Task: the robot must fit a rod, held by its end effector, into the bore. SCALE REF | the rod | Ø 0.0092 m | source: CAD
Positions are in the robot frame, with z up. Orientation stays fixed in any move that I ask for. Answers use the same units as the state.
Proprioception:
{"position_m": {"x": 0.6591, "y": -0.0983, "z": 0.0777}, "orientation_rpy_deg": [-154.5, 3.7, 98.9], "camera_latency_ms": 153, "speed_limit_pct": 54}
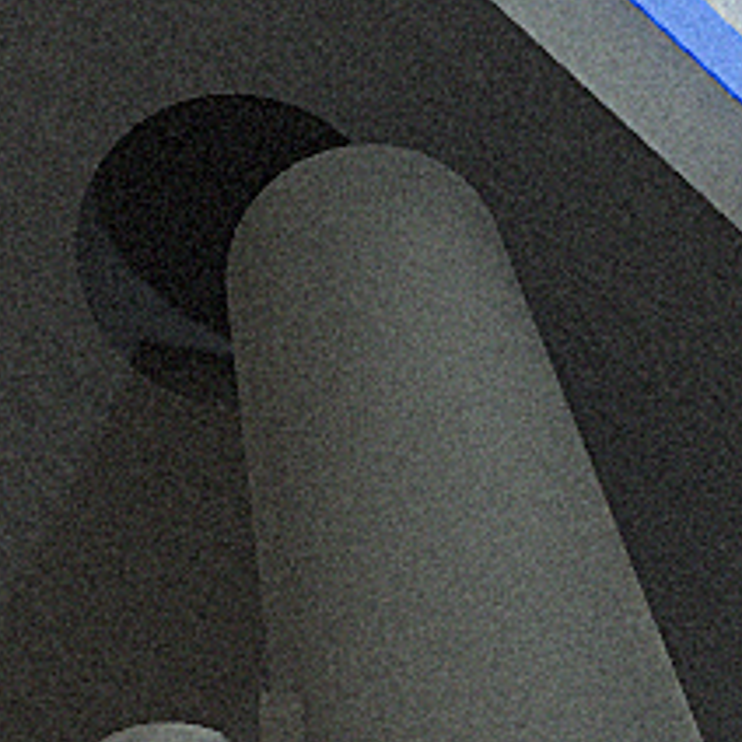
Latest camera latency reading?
153 ms
